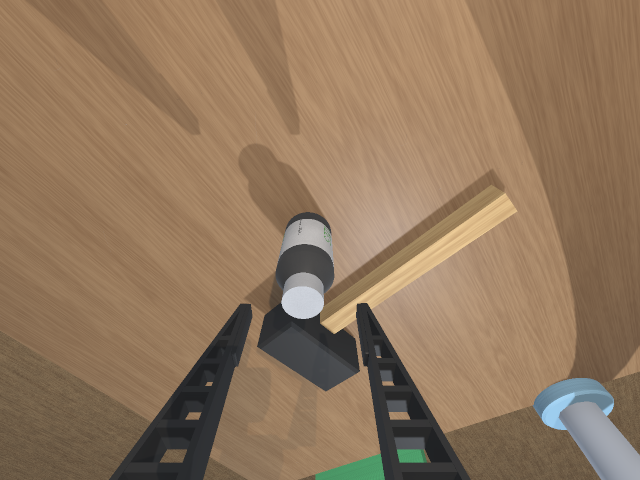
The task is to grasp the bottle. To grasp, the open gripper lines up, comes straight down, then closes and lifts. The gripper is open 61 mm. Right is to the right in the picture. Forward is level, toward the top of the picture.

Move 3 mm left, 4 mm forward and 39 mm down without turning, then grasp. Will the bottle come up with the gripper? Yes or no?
No

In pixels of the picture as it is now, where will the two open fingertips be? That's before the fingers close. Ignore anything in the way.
(258, 267) and (346, 266)

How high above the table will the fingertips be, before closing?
80 mm

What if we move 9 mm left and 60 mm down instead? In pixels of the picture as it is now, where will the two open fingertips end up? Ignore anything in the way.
(256, 255) and (336, 255)

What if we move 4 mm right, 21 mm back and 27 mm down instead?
(269, 304) and (355, 304)

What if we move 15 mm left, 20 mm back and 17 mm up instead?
(223, 357) and (331, 356)

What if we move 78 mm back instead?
(264, 392) and (349, 392)

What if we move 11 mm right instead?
(270, 309) and (374, 309)

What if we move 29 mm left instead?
(201, 309) and (306, 309)

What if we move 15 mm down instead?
(256, 293) and (353, 293)

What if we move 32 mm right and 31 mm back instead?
(307, 346) and (403, 346)
